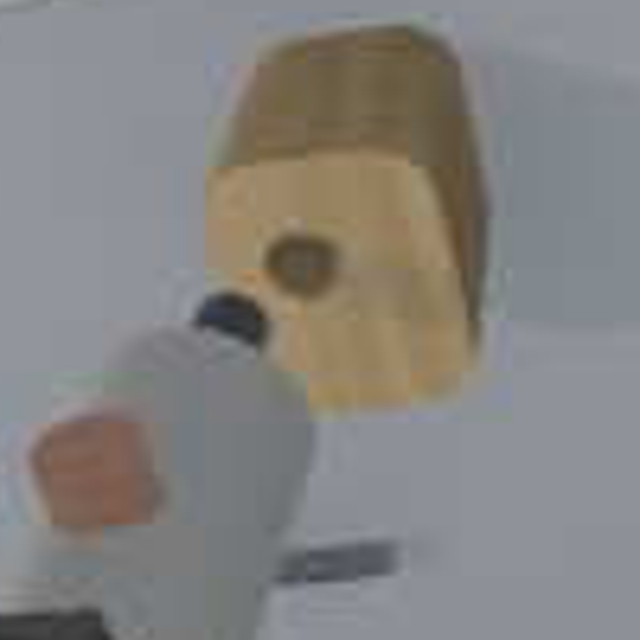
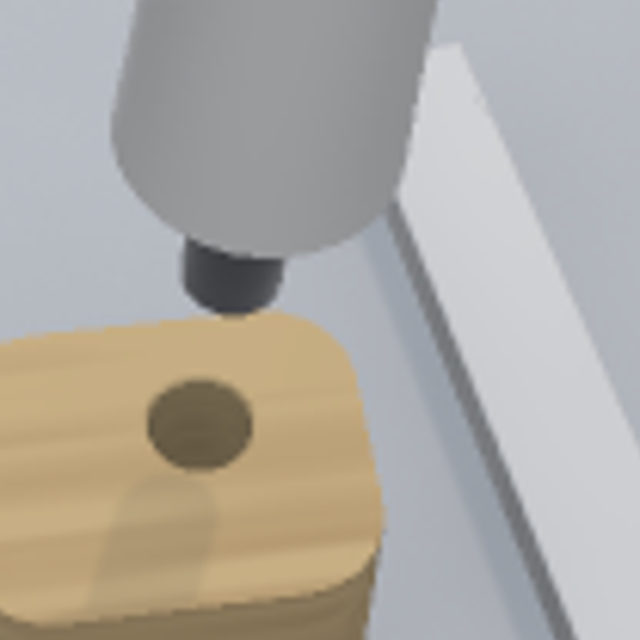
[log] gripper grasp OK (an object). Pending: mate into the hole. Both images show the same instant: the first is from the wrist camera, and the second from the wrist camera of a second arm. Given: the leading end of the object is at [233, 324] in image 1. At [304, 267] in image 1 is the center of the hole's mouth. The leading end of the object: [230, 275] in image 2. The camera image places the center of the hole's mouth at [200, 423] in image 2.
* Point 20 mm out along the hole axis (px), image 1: [271, 385]
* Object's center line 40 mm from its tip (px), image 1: [143, 590]
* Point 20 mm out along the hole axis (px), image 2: [207, 273]
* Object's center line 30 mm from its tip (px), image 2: [283, 19]
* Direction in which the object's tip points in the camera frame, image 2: [-0.12, 0.60, 0.79]
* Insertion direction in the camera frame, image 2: [-0.04, 0.62, 0.78]
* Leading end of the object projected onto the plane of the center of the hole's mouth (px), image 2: [224, 371]
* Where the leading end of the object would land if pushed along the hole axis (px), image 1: [257, 252]

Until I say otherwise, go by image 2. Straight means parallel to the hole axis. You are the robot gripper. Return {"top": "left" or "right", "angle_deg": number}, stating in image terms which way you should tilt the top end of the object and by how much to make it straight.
{"top": "left", "angle_deg": 5}

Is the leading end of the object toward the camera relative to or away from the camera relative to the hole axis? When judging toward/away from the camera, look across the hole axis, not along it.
Away

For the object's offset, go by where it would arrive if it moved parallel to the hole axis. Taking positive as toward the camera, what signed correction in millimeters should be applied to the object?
+4.8 mm
